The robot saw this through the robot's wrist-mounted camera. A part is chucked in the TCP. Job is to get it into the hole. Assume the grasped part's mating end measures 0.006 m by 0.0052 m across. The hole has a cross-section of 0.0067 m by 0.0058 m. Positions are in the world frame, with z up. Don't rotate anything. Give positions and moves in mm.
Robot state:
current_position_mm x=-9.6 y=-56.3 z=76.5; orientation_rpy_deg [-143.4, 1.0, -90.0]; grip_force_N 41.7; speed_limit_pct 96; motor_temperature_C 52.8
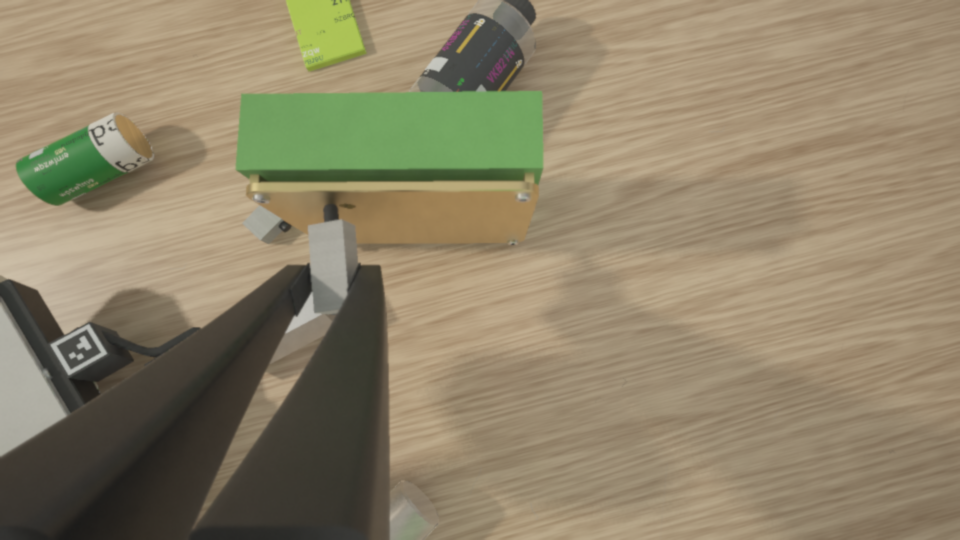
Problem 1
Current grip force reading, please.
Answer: 41.7 N
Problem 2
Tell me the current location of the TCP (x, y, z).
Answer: x=-9.6 y=-56.3 z=76.5
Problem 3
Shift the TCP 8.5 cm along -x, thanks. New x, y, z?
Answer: x=-94.6 y=-56.3 z=76.5
